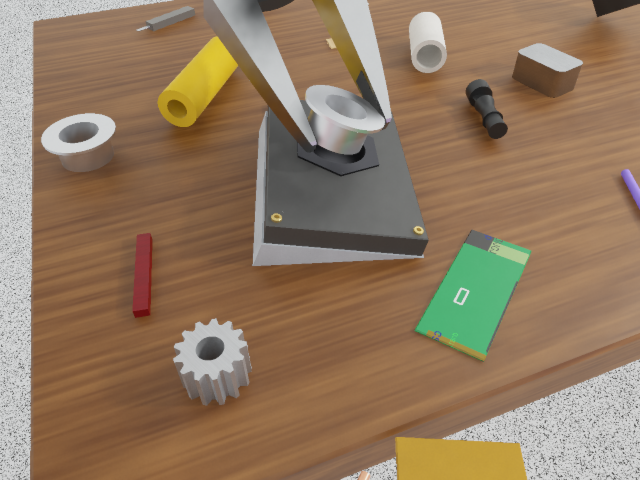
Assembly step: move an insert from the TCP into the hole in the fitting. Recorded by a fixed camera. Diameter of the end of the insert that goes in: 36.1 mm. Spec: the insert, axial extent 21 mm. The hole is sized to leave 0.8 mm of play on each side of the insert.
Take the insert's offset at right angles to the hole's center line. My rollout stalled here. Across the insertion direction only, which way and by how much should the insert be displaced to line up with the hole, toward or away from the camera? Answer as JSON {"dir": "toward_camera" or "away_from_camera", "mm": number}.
{"dir": "away_from_camera", "mm": 20.5}
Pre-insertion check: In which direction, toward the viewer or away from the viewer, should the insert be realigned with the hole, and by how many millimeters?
Away from the viewer, 20.5 mm
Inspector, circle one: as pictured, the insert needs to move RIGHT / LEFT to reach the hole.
Right
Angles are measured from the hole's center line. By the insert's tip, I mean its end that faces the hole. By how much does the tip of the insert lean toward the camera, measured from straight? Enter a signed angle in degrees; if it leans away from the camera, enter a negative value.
7°
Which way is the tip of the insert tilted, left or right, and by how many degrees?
Left, 10 degrees
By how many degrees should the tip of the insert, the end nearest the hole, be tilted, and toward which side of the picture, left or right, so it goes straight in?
10° to the right
